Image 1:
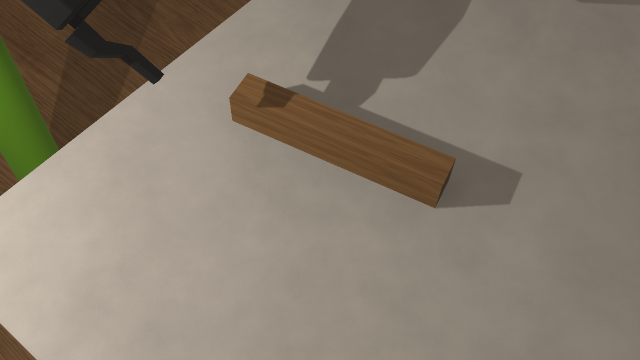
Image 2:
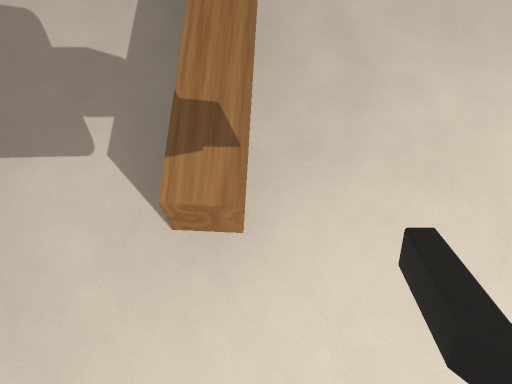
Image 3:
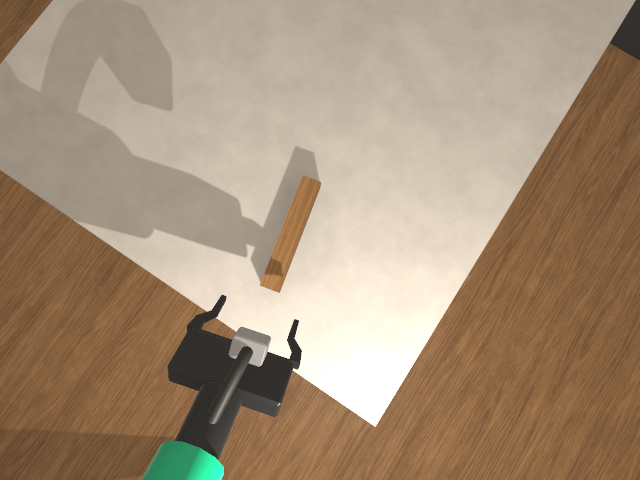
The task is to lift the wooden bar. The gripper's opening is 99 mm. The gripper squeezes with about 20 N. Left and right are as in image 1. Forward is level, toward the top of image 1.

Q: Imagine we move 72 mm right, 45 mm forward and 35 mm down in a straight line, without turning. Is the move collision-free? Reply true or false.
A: true
